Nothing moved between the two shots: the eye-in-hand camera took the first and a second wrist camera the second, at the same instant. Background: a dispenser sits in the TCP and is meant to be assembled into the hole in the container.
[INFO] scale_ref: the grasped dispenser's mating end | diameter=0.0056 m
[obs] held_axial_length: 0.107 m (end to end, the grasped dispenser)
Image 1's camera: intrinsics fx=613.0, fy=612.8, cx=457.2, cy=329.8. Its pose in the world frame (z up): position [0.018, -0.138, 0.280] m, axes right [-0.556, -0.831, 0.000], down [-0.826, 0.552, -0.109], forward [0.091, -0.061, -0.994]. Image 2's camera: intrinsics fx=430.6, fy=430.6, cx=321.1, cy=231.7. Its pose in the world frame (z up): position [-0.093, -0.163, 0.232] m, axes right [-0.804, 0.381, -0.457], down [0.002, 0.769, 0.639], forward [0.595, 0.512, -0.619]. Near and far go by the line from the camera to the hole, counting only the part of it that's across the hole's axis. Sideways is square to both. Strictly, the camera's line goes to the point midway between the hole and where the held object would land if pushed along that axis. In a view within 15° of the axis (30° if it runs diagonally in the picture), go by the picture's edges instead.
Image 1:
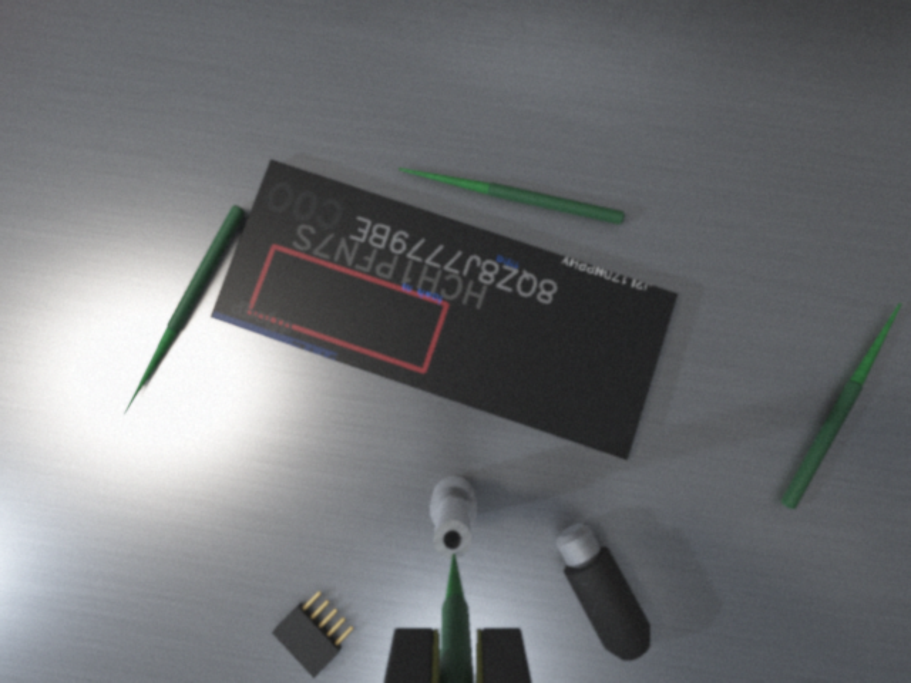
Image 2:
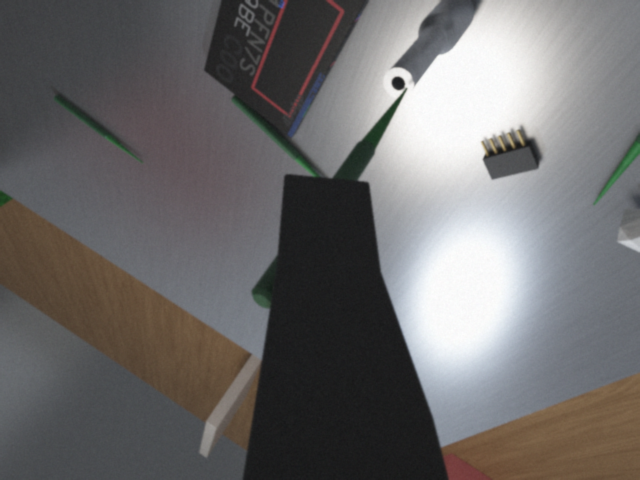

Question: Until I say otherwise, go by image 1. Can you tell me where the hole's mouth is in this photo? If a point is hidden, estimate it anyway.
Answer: [452, 539]
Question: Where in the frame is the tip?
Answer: [453, 555]
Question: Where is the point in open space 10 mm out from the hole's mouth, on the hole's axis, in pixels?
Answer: [452, 547]
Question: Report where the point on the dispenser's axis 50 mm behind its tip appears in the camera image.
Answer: [455, 619]
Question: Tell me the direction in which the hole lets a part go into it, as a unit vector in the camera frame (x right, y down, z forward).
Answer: [0.00, 0.11, 0.99]
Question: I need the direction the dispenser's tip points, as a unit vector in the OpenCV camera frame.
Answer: [-0.01, 0.07, 1.00]
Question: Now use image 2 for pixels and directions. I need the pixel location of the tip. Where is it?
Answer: [406, 88]
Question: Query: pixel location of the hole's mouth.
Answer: [398, 83]
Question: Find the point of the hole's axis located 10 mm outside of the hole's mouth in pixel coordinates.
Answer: [388, 95]
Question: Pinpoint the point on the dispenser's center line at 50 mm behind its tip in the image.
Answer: [358, 160]
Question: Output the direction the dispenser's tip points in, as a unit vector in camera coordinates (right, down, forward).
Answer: [0.42, -0.65, 0.64]
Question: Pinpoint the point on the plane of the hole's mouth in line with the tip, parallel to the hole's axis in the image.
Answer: [408, 86]
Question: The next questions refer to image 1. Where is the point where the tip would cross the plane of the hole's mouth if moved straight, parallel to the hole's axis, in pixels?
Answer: [453, 553]
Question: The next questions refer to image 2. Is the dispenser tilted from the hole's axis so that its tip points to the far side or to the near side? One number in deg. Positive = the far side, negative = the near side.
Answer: 1
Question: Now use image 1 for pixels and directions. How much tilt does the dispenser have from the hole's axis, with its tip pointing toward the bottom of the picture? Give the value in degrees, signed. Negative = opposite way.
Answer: -2
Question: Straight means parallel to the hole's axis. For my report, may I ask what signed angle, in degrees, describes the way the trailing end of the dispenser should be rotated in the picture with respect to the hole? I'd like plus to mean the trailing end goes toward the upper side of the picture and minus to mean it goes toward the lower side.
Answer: +2°
